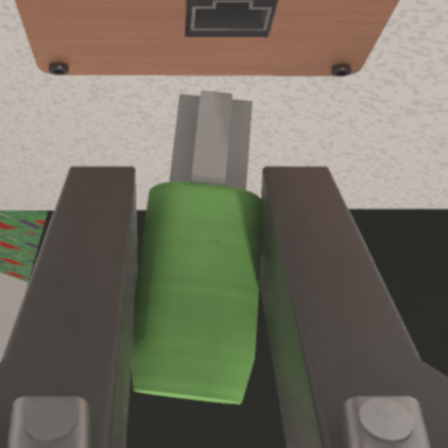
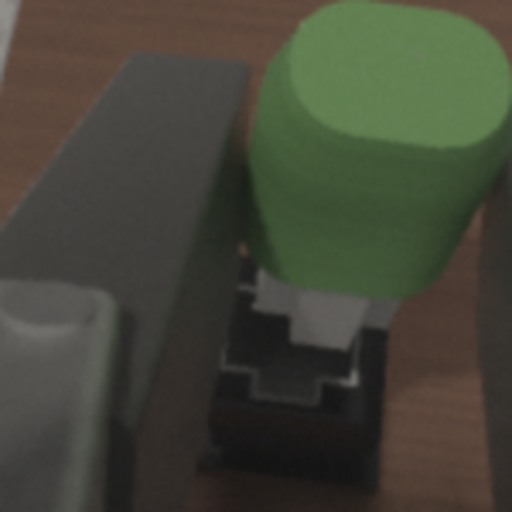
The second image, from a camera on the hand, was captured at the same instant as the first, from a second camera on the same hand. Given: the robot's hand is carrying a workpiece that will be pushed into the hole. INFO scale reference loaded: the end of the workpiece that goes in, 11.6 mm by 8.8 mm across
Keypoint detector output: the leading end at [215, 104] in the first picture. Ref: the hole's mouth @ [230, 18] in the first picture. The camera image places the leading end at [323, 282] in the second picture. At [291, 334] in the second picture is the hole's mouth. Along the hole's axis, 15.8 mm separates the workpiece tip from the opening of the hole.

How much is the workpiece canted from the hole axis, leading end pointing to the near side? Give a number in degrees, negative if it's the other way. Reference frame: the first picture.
-0.8
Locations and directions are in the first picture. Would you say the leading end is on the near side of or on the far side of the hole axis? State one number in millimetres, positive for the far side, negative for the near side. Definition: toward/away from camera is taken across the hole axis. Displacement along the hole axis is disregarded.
-0.3
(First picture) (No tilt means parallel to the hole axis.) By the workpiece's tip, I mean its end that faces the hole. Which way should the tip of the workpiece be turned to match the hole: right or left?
Left
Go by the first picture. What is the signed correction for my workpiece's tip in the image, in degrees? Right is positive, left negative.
-6.4°
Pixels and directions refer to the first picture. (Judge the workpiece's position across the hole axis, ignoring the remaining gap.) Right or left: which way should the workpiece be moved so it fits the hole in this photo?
right
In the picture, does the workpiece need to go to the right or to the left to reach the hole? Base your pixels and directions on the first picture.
It needs to go to the right.
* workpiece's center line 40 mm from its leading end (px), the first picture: [190, 367]
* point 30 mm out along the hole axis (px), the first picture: [236, 190]
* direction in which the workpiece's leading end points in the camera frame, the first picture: [0.11, -0.90, 0.43]
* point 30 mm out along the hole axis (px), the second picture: [287, 219]
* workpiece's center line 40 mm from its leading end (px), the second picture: [392, 95]
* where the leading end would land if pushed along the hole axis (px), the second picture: [322, 337]
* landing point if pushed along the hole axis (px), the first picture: [212, 18]
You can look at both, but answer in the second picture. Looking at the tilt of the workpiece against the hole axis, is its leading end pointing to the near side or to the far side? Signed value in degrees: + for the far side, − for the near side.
0.9
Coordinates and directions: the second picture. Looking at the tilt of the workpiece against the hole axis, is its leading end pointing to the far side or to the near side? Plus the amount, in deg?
far side, 0.9°
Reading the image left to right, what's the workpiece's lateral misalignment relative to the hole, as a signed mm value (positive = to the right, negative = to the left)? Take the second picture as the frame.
+3.0 mm
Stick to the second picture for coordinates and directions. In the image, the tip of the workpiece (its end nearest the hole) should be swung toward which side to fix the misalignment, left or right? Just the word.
right
